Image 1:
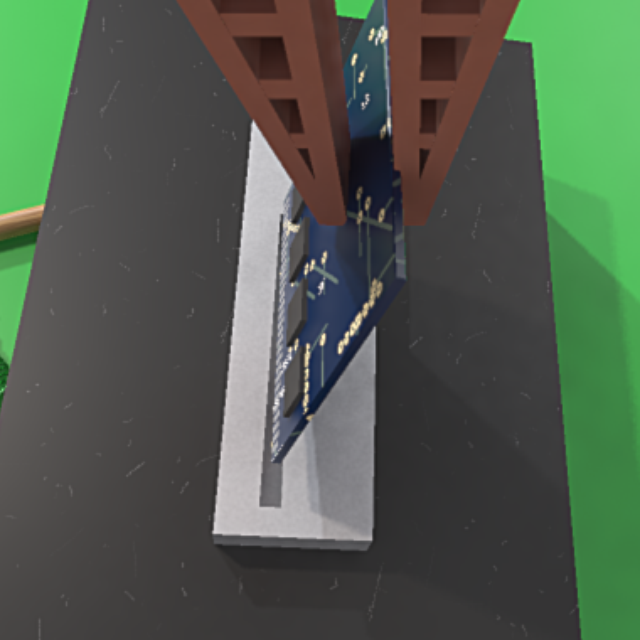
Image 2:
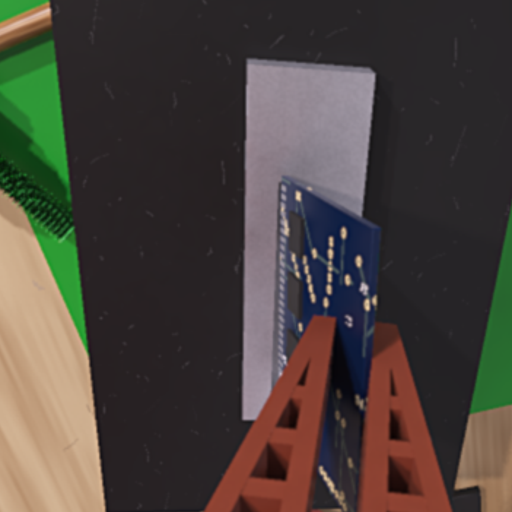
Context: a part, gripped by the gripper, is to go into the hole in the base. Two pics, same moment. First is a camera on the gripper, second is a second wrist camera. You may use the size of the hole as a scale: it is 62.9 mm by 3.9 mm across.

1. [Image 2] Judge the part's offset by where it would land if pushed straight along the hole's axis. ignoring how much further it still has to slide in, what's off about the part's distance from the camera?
it's too close
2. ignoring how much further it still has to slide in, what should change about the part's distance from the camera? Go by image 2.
make it farther
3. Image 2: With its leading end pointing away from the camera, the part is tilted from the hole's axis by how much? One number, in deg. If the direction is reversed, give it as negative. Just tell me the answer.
+6
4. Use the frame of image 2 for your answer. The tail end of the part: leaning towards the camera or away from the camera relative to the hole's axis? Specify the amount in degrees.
6 deg towards
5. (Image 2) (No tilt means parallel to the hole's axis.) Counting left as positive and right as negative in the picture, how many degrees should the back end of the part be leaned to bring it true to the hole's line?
14°
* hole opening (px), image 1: (280, 349)
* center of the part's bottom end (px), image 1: (282, 320)
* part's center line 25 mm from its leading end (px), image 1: (324, 239)
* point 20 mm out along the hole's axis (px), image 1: (287, 300)
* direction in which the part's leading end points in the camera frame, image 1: [-0.39, 0.51, 0.77]
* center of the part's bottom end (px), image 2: (282, 299)
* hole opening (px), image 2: (281, 302)
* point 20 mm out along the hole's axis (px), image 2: (286, 340)
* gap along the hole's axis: 5 mm
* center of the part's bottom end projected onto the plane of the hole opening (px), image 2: (281, 289)
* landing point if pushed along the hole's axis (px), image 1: (280, 333)
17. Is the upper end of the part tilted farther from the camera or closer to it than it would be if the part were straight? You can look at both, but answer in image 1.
farther
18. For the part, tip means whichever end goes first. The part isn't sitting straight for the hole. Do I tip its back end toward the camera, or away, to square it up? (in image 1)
Toward
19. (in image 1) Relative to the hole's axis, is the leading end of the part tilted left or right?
left
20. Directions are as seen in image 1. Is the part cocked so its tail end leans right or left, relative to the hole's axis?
right
